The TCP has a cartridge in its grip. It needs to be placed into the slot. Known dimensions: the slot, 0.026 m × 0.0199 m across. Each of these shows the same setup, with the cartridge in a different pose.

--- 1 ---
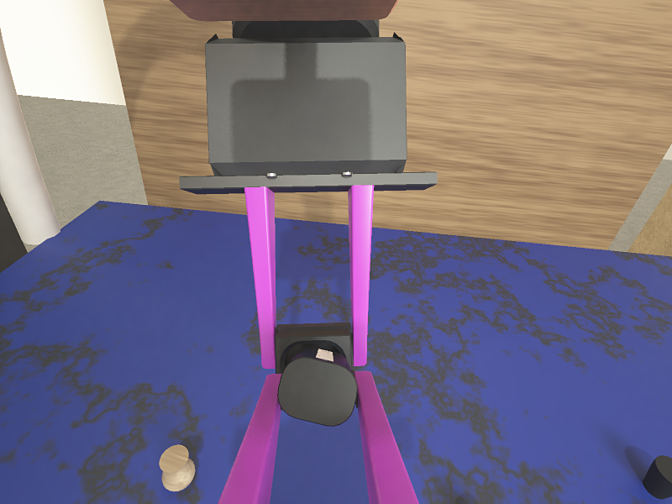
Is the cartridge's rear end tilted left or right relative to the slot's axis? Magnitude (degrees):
left, 1.3°
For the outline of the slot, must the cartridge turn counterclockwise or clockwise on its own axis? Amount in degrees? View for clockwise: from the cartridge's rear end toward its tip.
counterclockwise, 14.8°
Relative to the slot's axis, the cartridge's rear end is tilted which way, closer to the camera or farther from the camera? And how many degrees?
closer, 9.9°
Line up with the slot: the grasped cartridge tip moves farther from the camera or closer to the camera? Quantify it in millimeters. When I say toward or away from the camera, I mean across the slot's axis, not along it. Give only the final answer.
closer, 0.4 mm
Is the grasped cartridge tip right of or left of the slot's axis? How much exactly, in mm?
right, 3.2 mm
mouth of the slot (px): x=313, y=367

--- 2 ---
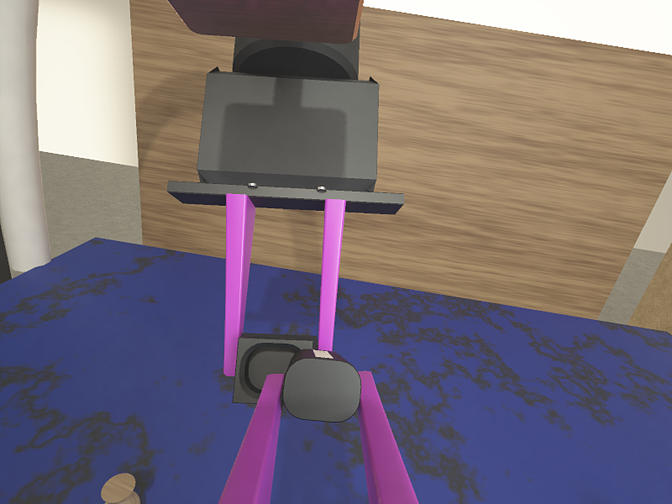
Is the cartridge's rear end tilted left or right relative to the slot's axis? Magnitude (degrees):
right, 2.1°
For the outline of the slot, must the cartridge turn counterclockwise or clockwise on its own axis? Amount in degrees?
counterclockwise, 3.5°
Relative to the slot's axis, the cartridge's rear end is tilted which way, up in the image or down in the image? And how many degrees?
down, 0.1°
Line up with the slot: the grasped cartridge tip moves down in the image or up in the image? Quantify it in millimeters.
up, 0.2 mm
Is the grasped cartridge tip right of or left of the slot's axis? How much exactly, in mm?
right, 19.0 mm
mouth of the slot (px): x=273, y=371

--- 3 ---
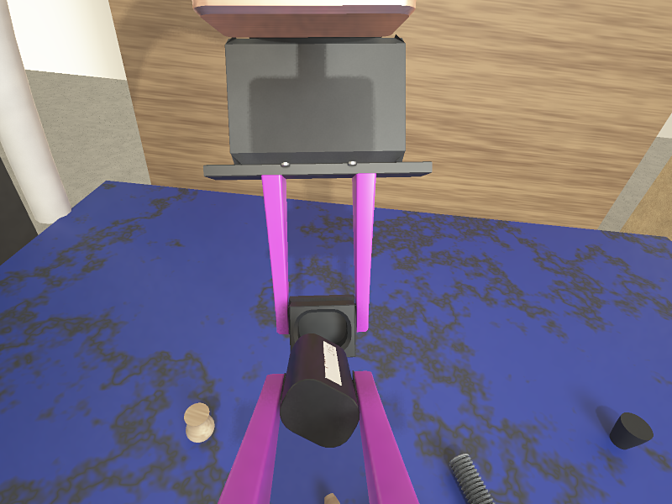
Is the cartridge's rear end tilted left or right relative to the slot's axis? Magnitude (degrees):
right, 1.0°
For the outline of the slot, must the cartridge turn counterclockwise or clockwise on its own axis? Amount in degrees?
counterclockwise, 30.6°
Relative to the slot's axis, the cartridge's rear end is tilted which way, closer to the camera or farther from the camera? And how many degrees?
farther, 2.4°
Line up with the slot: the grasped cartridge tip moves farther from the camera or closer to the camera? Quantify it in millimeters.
closer, 3.8 mm
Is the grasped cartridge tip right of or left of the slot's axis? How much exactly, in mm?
left, 1.9 mm
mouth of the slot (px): x=322, y=332

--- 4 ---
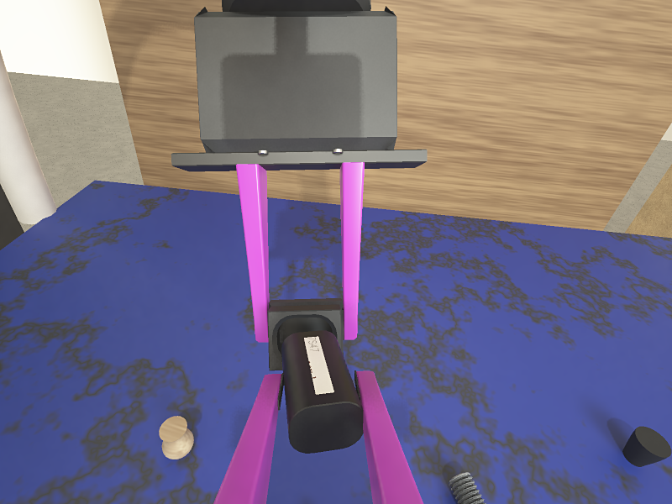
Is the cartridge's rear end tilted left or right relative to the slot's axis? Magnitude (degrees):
right, 11.1°
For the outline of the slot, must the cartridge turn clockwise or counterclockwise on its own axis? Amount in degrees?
0.0°
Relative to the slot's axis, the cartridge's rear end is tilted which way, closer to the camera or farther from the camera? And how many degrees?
farther, 13.9°
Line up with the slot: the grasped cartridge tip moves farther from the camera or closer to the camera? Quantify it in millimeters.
closer, 1.2 mm
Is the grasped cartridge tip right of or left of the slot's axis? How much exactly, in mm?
right, 2.9 mm
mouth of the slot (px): x=304, y=340

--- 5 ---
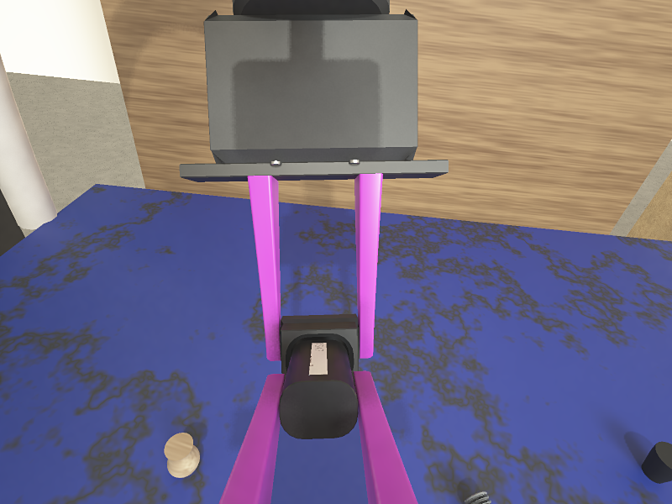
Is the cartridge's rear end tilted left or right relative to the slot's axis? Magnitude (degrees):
0.0°
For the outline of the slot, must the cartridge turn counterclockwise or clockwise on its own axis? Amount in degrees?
0.0°
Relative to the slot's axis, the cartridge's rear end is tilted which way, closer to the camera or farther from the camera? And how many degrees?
0.0°
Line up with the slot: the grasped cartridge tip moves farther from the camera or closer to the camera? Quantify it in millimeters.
0.0 mm
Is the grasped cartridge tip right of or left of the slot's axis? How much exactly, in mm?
0.0 mm
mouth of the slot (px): x=319, y=360

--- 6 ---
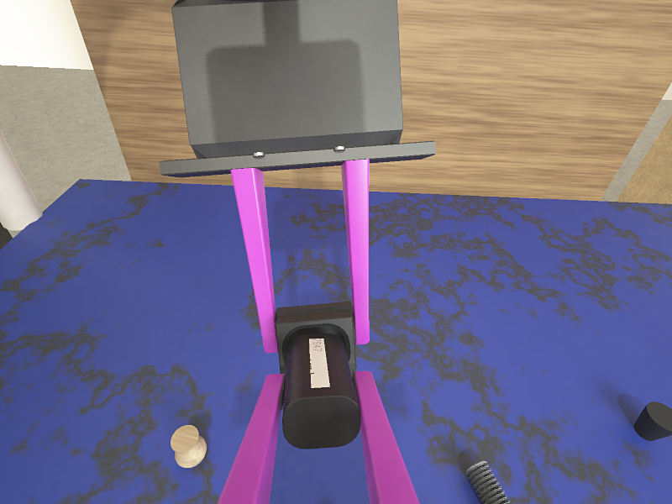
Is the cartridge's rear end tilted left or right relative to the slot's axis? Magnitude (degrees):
right, 2.2°
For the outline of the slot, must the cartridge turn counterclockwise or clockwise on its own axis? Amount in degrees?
counterclockwise, 3.5°
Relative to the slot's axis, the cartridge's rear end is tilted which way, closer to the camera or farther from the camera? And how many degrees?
farther, 6.9°
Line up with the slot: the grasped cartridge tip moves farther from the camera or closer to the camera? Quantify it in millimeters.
closer, 0.6 mm
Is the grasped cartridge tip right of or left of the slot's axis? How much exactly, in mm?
left, 0.1 mm
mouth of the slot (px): x=316, y=350

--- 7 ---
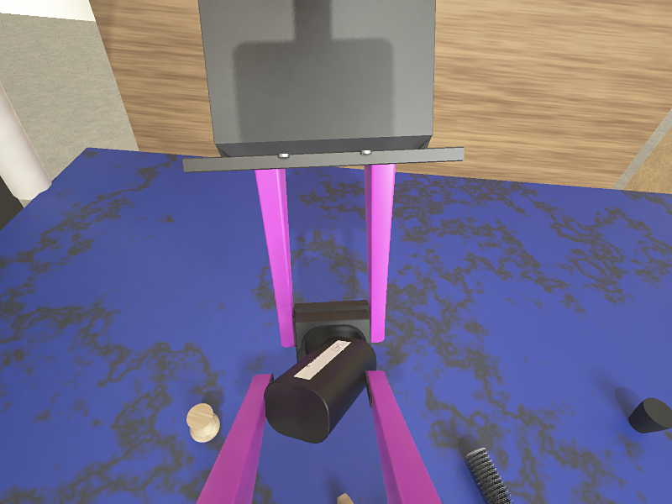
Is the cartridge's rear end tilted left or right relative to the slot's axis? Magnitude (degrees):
left, 27.2°
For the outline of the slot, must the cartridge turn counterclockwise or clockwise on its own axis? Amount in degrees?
clockwise, 0.1°
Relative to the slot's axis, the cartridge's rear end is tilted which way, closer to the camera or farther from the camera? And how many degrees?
closer, 6.5°
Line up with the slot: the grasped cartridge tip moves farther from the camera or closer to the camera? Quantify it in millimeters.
closer, 0.9 mm
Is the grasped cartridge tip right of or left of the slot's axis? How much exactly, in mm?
right, 6.4 mm
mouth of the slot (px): x=333, y=349

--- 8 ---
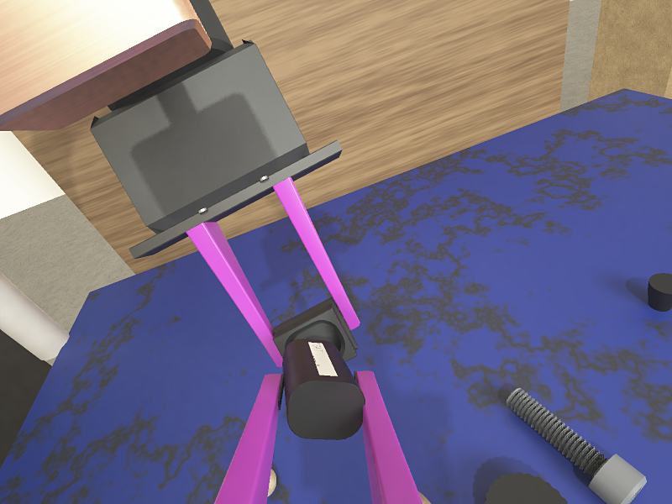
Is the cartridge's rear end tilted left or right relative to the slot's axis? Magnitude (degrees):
right, 8.3°
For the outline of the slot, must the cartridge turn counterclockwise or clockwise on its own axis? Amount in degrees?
counterclockwise, 35.5°
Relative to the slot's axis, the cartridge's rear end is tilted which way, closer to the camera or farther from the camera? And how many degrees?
farther, 0.3°
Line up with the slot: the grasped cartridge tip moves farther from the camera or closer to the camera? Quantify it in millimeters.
farther, 1.6 mm
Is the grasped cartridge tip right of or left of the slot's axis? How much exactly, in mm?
left, 1.3 mm
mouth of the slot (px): x=314, y=347
